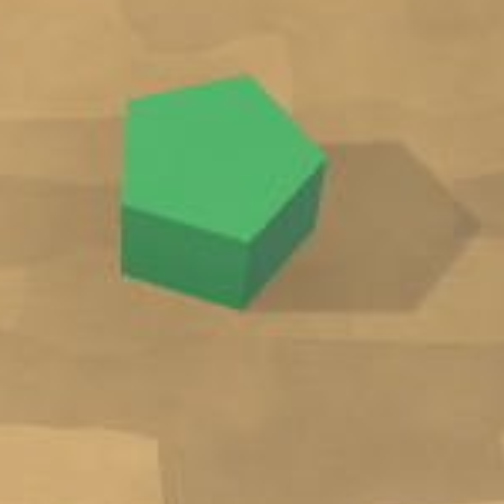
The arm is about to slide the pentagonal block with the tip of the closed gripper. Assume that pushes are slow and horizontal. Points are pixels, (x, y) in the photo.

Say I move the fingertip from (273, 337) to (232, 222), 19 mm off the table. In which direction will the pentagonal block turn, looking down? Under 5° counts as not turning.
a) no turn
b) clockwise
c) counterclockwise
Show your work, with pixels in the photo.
In the photo, it goes mostly up.
The center of mass is at (211, 190). Projected to the push's height, it's at (213, 171).
The push's line passes through the center of mass.
Pushing up, through the center of mass, slides it with almost no turn.
Answer: a
